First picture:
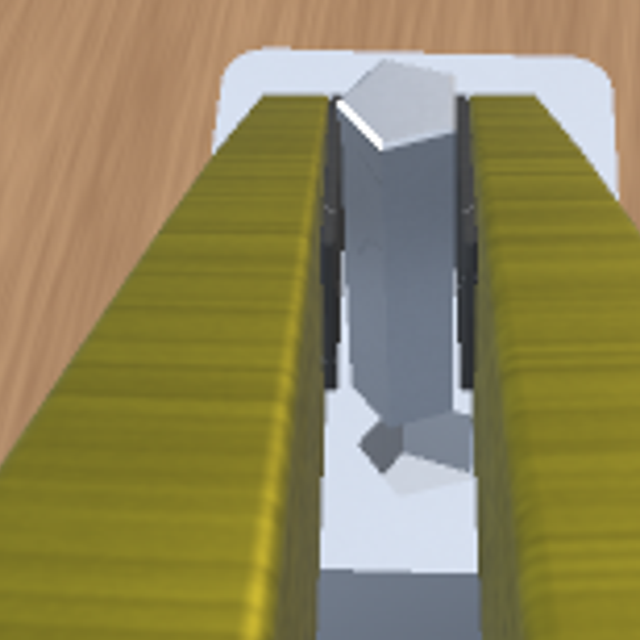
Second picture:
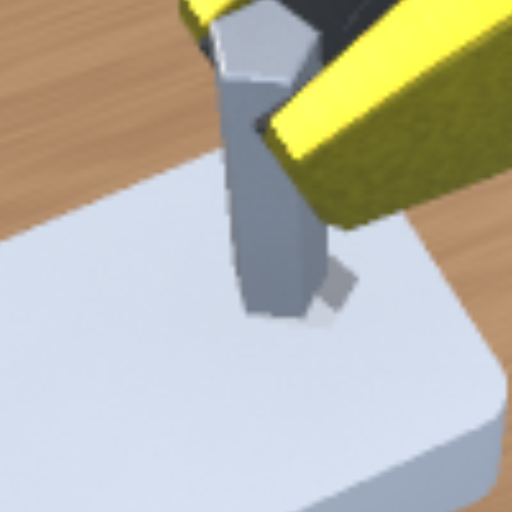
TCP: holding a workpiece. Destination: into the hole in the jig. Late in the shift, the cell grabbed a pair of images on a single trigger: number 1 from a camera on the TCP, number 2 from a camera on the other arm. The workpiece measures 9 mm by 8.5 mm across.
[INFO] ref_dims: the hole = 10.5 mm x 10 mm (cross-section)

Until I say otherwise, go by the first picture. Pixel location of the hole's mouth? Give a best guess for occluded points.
(421, 446)

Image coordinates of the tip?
(406, 387)

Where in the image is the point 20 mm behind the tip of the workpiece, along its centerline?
(404, 244)

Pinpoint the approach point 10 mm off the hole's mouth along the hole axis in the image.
(422, 383)

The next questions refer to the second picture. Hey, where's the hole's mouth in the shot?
(303, 286)

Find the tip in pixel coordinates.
(279, 283)

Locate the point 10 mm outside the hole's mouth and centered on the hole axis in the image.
(300, 227)

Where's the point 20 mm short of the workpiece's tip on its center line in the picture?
(271, 160)

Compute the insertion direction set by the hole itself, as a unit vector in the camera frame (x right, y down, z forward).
[-0.03, 0.40, 0.92]

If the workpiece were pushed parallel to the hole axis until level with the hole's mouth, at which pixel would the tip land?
(280, 309)

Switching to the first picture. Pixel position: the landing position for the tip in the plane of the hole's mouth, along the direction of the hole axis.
(406, 415)

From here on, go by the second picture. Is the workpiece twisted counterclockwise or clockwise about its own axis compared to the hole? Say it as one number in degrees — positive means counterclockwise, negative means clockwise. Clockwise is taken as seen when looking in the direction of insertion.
+2

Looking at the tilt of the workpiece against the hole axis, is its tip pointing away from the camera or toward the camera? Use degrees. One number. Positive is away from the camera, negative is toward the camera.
+1

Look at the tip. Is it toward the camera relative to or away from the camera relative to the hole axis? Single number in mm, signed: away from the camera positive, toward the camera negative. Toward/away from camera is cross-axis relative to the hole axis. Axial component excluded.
-3
